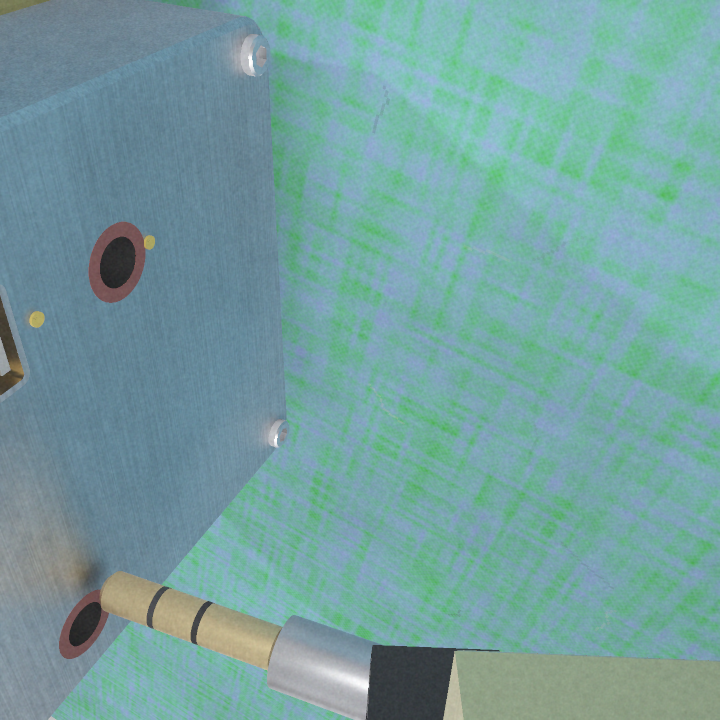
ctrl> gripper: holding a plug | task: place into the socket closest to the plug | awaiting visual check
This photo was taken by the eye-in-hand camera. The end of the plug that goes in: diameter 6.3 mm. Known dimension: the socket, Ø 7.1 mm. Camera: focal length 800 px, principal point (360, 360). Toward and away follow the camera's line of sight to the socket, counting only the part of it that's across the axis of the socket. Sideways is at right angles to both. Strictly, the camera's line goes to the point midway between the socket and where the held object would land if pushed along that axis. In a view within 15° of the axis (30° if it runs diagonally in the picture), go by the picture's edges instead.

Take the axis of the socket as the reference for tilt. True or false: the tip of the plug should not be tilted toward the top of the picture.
False
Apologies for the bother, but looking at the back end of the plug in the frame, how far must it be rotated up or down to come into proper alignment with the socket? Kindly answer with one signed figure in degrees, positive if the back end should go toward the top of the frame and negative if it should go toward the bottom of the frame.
-5°
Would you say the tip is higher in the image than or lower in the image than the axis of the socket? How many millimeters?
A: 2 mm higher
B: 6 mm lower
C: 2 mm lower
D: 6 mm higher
D
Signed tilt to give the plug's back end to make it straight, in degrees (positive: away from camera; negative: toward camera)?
-2°
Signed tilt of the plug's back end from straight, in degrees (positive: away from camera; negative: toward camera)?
+2°
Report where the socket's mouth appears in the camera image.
(85, 623)
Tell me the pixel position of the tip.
(108, 589)
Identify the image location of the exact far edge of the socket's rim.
(95, 628)
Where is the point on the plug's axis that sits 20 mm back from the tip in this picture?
(222, 629)
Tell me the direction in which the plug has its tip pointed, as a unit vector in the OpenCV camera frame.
[-0.94, -0.22, 0.27]
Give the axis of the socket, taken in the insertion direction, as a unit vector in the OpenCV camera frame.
[-0.89, -0.28, 0.35]
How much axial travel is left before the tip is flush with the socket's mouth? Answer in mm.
2 mm
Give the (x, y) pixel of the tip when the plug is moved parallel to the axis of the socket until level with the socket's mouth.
(99, 585)
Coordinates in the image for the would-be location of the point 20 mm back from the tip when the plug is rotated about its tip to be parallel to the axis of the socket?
(214, 640)
